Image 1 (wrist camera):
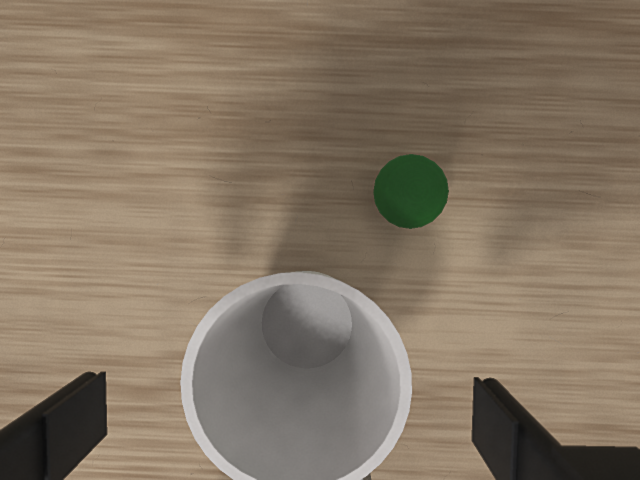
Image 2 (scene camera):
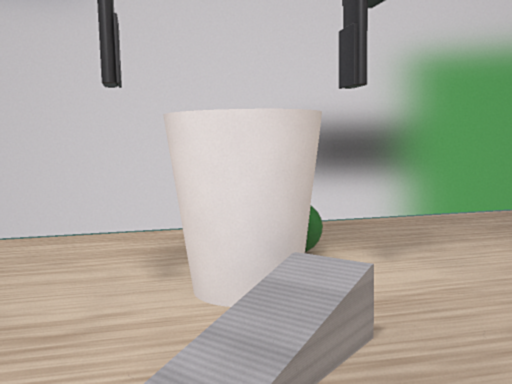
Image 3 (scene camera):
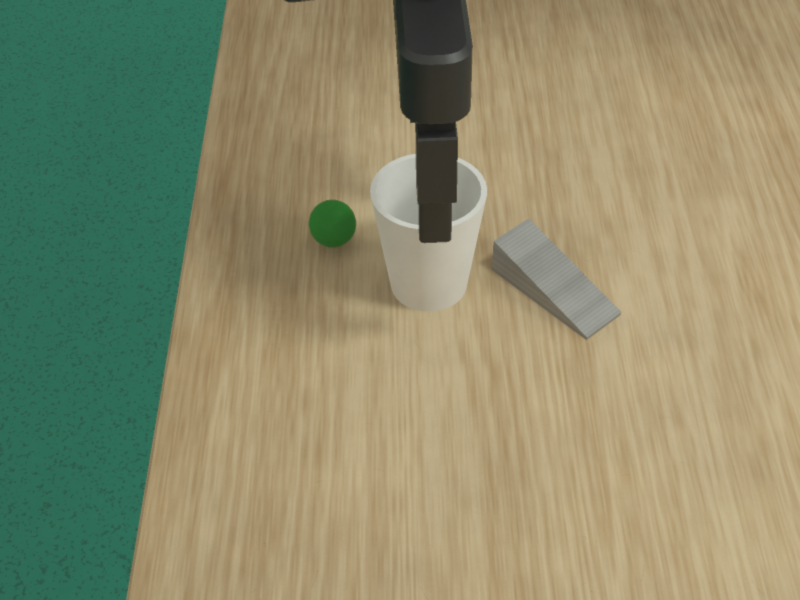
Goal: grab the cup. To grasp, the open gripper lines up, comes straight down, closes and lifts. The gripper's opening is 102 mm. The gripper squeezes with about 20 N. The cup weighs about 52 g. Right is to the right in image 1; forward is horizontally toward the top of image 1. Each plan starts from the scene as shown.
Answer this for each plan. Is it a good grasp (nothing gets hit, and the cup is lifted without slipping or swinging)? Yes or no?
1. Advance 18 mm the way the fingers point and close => Yes
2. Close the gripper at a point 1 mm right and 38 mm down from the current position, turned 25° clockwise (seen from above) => Yes
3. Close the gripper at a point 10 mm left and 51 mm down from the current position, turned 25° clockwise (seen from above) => Yes
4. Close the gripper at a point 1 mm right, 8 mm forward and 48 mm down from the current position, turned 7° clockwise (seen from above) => Yes
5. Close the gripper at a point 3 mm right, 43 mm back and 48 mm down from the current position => No
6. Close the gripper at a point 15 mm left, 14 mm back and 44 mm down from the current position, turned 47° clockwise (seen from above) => Yes
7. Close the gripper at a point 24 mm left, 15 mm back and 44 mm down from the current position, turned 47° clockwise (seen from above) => No
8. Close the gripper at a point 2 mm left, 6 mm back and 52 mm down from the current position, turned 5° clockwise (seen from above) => Yes
